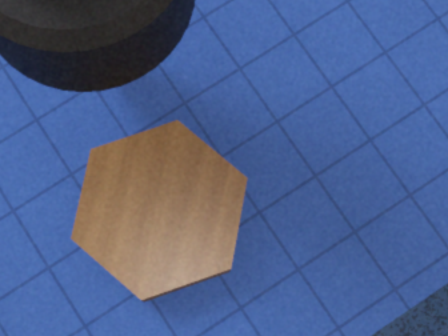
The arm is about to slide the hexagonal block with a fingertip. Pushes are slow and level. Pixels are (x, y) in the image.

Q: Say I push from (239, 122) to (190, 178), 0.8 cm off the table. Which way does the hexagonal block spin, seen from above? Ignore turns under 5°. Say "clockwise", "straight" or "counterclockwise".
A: straight
